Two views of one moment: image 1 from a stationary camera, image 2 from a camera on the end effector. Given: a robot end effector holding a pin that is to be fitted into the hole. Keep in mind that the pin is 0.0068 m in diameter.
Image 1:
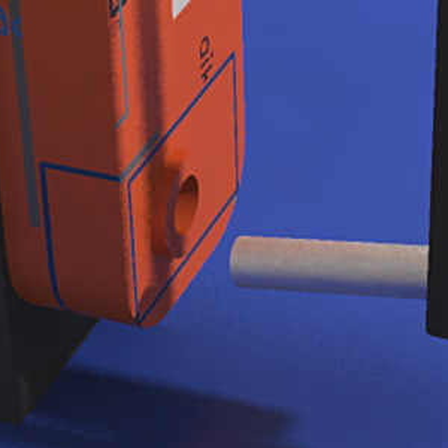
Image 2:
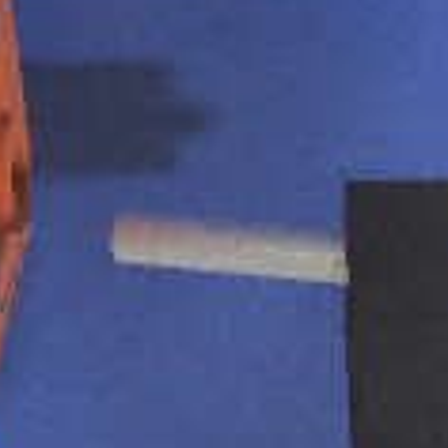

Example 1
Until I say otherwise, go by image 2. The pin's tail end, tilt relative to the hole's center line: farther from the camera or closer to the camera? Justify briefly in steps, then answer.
If it were straight, the pin would be seen about 82° from end-on
It's seen about 75° from end-on
Its tail end leans 82 - 75 = 7° closer to the camera, so its tip points farther from the camera
So: closer
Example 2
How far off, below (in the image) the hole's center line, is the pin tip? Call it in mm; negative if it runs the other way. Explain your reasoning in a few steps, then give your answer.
Tip at [120, 235], hole at [18, 174]
Gap along the axis ≈ 11.8 mm
Pushed straight in, it lands at [29, 236]
Its miss has a component of 62.1 px down in the image
Scale that way ≈ 7.93 px/mm
Offset = 62.1 / 7.93 = 7.8 mm
So: 7.8
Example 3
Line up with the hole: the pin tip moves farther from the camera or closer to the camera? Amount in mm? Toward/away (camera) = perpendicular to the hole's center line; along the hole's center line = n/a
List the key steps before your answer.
Image 2: tip at [120, 235], hole at [18, 174]
Image 1: tip at [240, 261], hole at [186, 205]
Let g be the gap along the axis, d the offset away from image 2's camera, and s the offset downward in image 2
s ≈ 7.8 mm
In image 2 it looks 12.8 mm out along the axis: 0.98 g + 0.21 d - 0.01 s = 12.8
In image 1 it looks 5.9 mm across the axis (down is positive): 1.0 d = 5.9
Solving: g = 11.9 mm, d = 5.9 mm
So: closer, 5.9 mm
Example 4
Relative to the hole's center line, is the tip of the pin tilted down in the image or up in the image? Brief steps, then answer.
Tip at [120, 235]
20 mm back along its center line: [275, 249]
If it were straight, that would be at [277, 233]
The difference has a component of 15.6 px down in the image
At about 7.93 px/mm, that's 15.6 / 7.93 = 2.0 mm
Its tail end leans asin(2.0 / 20) = 6° that way, so its tip points up in the image
So: up
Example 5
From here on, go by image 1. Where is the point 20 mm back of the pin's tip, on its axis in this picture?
[383, 270]
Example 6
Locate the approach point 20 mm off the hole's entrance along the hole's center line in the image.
[324, 232]
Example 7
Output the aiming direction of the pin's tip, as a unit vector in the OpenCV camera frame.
[-0.90, -0.08, 0.43]
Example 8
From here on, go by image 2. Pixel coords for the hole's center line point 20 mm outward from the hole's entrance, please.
[179, 171]
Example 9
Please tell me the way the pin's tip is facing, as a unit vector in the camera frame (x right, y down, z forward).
[-0.99, -0.09, 0.07]
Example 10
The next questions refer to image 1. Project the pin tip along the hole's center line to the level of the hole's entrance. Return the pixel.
[158, 245]
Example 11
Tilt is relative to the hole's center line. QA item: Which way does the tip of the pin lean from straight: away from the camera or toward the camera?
The tip leans 6° away from the camera.
